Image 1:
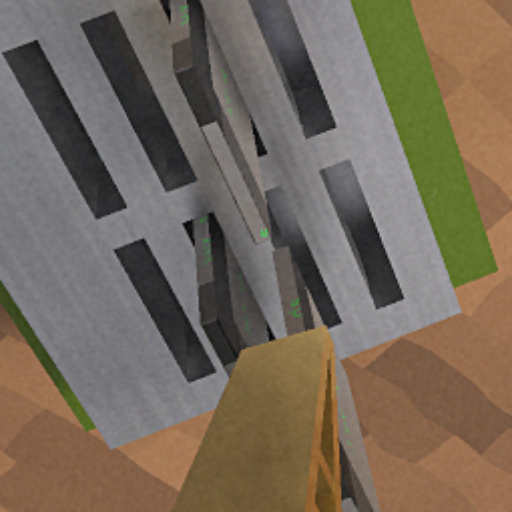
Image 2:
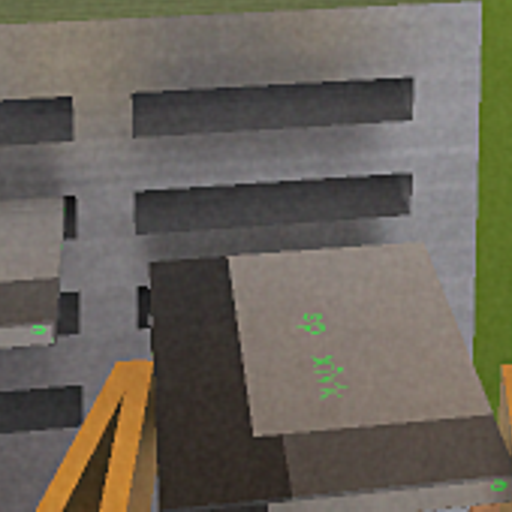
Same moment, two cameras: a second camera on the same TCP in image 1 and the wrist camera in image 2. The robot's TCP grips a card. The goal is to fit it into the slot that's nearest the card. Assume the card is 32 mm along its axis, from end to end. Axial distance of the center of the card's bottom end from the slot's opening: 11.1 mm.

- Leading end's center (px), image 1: (311, 315)
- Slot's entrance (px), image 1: (298, 262)
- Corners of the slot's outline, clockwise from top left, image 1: (250, 196), (281, 184), (342, 323), (314, 334)
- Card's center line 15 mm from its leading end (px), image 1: (330, 403)
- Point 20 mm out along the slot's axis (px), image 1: (321, 366)
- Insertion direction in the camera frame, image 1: [-0.19, -0.42, 0.89]
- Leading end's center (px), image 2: (288, 261)
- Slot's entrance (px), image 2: (275, 203)
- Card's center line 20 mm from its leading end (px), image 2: (318, 399)
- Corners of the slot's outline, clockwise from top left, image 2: (134, 191), (412, 172), (411, 215), (135, 235)
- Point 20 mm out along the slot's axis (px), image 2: (301, 318)
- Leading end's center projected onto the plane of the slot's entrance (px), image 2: (274, 201)
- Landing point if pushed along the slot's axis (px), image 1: (299, 262)
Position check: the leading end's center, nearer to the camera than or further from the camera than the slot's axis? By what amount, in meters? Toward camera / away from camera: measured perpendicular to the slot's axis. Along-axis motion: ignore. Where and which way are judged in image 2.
Nearer, 0.0002 m
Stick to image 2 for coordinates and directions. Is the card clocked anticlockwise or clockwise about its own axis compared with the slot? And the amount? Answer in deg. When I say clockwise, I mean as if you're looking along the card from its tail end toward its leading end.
0°
